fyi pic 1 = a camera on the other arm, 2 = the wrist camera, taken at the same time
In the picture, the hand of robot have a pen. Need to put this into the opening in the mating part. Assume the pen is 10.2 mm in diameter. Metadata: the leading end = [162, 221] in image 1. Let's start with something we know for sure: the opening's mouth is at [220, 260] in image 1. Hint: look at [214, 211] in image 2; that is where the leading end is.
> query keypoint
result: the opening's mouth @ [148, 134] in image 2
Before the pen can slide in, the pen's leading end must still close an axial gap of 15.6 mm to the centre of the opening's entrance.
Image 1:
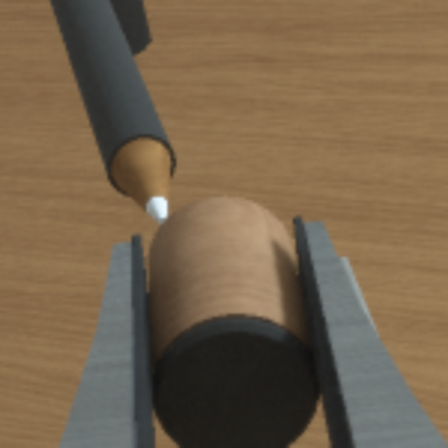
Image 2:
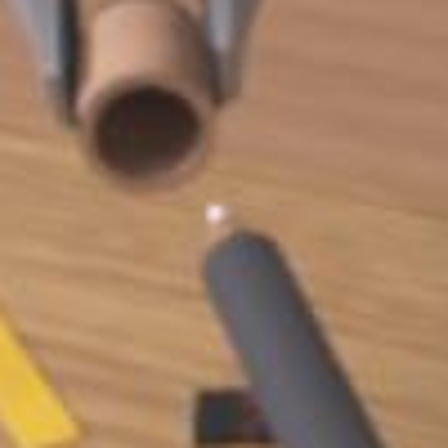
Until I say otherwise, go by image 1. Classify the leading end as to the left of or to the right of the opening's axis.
Left

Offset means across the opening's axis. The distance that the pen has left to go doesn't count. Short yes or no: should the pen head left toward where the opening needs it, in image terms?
No

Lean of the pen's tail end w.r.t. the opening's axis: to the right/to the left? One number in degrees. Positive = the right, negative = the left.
-10

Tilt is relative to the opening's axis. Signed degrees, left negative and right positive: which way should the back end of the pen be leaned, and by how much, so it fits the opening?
+10°

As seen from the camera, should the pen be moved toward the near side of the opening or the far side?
near

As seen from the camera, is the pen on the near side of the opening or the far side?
far

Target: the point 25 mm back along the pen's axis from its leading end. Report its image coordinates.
[127, 130]

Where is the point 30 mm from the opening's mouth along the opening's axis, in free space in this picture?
[206, 134]

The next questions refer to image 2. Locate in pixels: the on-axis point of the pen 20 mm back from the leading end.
[253, 290]

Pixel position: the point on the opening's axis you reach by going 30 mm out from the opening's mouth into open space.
[155, 254]

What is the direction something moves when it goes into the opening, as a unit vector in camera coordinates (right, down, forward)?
[-0.17, -0.48, 0.86]

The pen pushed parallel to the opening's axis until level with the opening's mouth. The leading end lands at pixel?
[208, 151]

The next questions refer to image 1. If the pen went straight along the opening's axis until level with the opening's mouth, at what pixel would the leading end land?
[165, 293]

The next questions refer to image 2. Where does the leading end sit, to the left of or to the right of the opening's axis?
Right

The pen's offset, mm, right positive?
8 mm

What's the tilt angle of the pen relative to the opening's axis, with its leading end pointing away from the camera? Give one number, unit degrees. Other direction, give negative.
1
